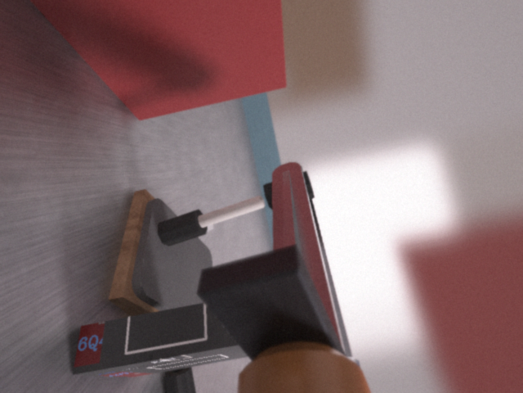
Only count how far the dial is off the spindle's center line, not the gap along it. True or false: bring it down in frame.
True

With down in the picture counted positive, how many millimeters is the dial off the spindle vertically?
-0.9 mm
